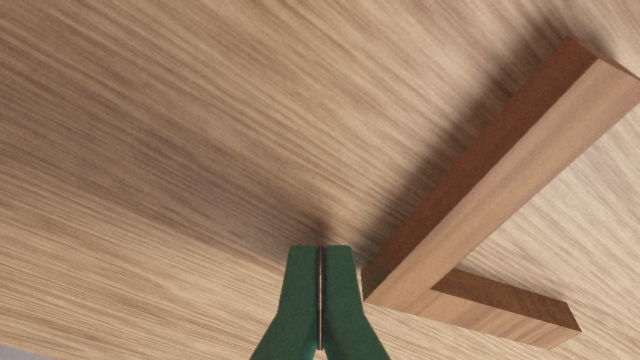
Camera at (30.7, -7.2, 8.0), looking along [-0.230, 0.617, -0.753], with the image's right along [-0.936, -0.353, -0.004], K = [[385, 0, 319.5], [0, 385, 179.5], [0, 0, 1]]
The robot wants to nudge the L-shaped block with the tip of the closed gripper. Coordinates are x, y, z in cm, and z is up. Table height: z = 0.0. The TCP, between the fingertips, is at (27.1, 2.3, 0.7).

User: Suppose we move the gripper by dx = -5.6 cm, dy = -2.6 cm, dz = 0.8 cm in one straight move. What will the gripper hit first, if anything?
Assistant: The L-shaped block

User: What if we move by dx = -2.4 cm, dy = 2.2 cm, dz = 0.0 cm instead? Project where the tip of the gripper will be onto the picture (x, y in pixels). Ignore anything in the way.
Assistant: (361, 316)

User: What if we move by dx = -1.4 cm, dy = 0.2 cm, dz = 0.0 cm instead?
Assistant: (358, 282)
